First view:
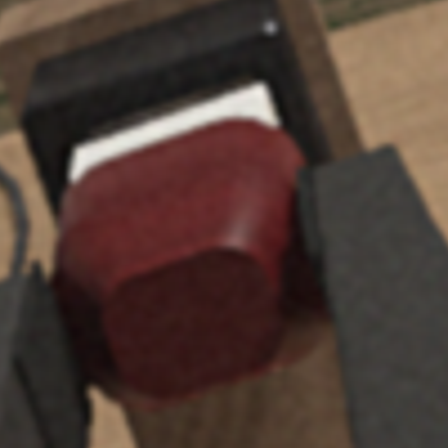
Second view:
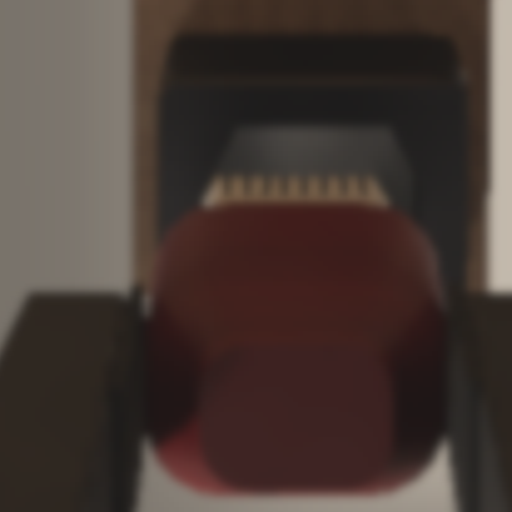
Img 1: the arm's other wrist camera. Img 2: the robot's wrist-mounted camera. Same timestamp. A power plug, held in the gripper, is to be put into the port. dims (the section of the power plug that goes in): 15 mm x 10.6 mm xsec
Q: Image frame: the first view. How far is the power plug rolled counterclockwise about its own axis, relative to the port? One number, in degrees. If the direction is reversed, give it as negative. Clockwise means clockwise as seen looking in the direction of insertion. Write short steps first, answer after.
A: Across its tip, its midline runs from (100,213) to (286,147)
Matched to the port, that would run from (100,212) to (286,148)
So it's rolled about 1° counterclockwise
Answer: 1

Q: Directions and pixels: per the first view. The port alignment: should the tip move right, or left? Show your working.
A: Tip at (193,180), port at (183,169)
Gap along the axis ≈ 7.5 mm
Pushed straight in, it lands at (193,150)
Its miss has a component of 9.8 px right
Scale that way ≈ 12.56 px/mm
Offset = 9.8 / 12.56 = 0.8 mm
Answer: Left

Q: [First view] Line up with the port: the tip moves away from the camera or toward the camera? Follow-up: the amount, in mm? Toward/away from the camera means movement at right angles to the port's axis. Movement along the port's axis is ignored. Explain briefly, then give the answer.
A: The first view: tip at (193,180), port at (183,169)
The second view: tip at (295,255), port at (313,204)
Let g be the gap along the axis, d the offset away from the first view's camera, and s the offset to the right in the first view
s ≈ 0.8 mm
In the first view it looks 0.8 mm out along the axis: 0.31 g + 0.95 d - 0.01 s = 0.8
In the second view it looks 3.3 mm out along the axis: 0.29 g - 0.89 d - 0.35 s = 3.3
Solving: g = 7.5 mm, d = -1.6 mm
Answer: Away, 1.6 mm
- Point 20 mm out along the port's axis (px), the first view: (182,258)
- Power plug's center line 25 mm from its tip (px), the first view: (193,303)
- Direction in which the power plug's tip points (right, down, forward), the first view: [0.01, -0.08, 1.00]
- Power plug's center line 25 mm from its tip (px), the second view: (295,395)
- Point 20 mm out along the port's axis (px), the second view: (315,300)
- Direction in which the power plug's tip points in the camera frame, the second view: [0.01, -0.08, 1.00]
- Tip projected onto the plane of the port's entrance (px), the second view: (295,220)
